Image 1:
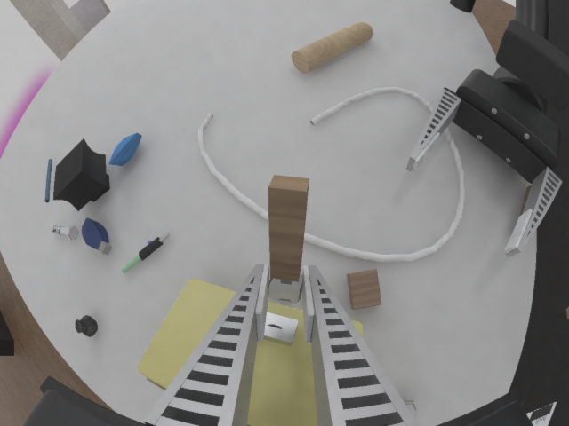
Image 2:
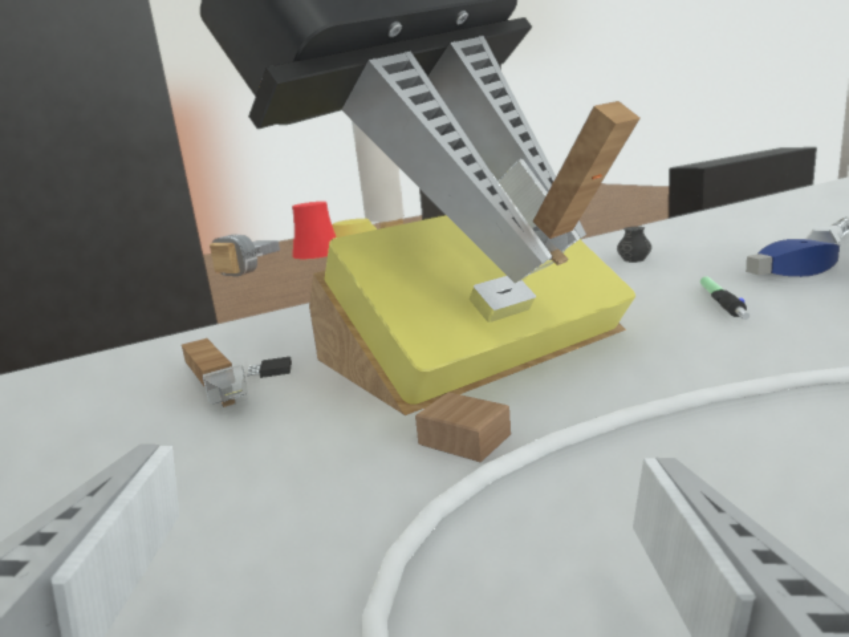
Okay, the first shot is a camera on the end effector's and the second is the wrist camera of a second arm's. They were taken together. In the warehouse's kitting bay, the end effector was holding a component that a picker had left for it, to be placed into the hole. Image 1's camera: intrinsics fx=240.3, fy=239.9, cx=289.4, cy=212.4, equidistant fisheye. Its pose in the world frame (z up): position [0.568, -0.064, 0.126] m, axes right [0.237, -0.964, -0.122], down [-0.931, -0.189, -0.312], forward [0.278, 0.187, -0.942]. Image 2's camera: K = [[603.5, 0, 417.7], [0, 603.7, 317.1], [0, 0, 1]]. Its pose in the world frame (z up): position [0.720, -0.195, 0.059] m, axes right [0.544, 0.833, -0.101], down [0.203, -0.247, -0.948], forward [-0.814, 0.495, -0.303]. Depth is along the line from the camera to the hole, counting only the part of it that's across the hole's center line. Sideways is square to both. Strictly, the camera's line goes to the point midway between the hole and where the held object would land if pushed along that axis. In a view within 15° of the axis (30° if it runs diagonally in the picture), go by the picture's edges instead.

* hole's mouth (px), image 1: x=275, y=326
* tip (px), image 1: x=285, y=304
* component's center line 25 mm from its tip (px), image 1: x=286, y=274
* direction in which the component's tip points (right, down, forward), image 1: [-0.03, 0.81, 0.58]
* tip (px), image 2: x=522, y=279
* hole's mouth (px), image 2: x=505, y=291
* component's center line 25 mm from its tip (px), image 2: x=550, y=230
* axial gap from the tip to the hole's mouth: 13.9 mm
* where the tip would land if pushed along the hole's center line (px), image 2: x=510, y=306
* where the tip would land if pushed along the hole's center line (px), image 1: x=284, y=316

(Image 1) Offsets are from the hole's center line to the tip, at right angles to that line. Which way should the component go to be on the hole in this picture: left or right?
left

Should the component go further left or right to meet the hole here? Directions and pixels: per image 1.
left

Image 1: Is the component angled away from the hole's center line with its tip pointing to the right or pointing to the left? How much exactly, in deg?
left, 1 deg

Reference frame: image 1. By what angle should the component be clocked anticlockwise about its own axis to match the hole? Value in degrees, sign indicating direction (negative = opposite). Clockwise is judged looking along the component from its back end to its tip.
-6

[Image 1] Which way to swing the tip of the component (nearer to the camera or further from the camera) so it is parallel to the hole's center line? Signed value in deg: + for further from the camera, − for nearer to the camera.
4

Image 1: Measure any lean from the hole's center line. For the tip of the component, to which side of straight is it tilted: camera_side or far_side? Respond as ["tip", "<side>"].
["tip", "camera_side"]

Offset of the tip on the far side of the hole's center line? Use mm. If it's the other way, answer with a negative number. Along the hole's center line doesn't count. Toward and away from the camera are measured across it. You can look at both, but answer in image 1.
6.3

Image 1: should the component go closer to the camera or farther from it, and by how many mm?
closer to the camera, 6.3 mm

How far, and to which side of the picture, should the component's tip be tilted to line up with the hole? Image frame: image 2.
4° to the right
